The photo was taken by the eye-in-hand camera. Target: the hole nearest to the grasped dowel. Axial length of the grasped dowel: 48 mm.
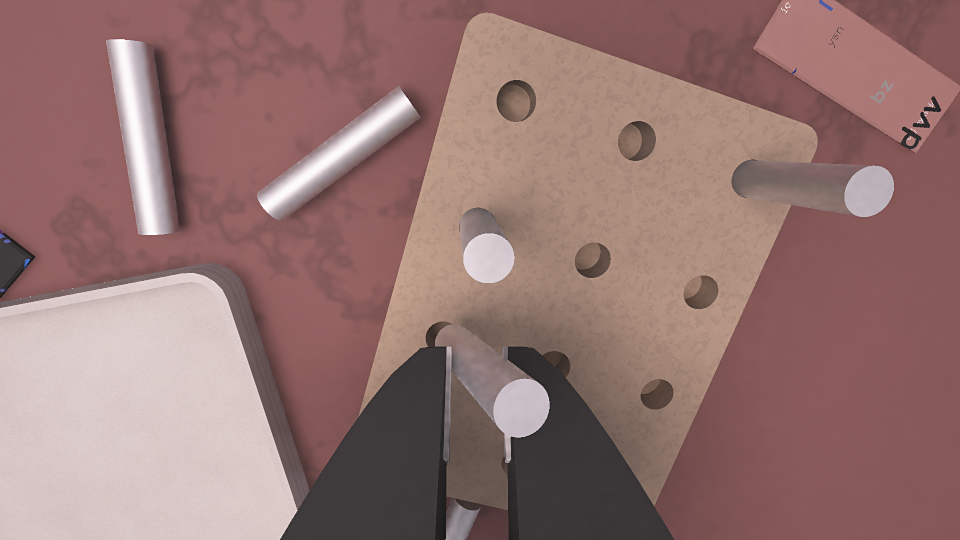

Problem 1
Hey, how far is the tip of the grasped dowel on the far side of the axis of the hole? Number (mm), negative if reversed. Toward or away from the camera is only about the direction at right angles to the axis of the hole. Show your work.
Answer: Tip at (453,342), hole at (443,338)
Gap along the axis ≈ 11.7 mm
Pushed straight in, it lands at (453,326)
Its miss has a component of 11.8 px closer to the camera
Scale that way ≈ 3.36 px/mm
Offset = 11.8 / 3.36 = 3.5 mm
Answer: -3.5
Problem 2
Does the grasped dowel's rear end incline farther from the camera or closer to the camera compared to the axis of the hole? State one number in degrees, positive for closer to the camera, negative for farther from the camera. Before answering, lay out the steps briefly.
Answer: Tip at (453,342)
30 mm back along its center line: (489,376)
If it were straight, that would be at (454,403)
The difference has a component of 23.2 px closer to the camera
At about 4.64 px/mm, that's 23.2 / 4.64 = 5.0 mm
Its rear end leans asin(5.0 / 30) = 10° that way, so its tip points farther from the camera
Answer: 10
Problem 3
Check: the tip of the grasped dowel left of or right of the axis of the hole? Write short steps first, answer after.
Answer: Tip at (453,342), hole at (443,338)
Gap along the axis ≈ 11.7 mm
Pushed straight in, it lands at (453,326)
Its miss has a component of 9.8 px right
Scale that way ≈ 3.59 px/mm
Offset = 9.8 / 3.59 = 2.7 mm
Answer: right
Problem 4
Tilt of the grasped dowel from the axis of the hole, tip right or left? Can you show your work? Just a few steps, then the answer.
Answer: Tip at (453,342)
30 mm back along its center line: (489,376)
If it were straight, that would be at (454,403)
The difference has a component of 34.2 px right
At about 5.11 px/mm, that's 34.2 / 5.11 = 6.7 mm
Its rear end leans asin(6.7 / 30) = 13° that way, so its tip points left
Answer: left
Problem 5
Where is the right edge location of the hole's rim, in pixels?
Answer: (461,338)
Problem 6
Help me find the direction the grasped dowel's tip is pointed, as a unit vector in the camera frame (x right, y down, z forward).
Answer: [-0.28, -0.08, 0.96]
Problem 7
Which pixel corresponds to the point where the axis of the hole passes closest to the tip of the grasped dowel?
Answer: (442,355)
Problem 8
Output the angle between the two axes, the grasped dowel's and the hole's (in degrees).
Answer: 16
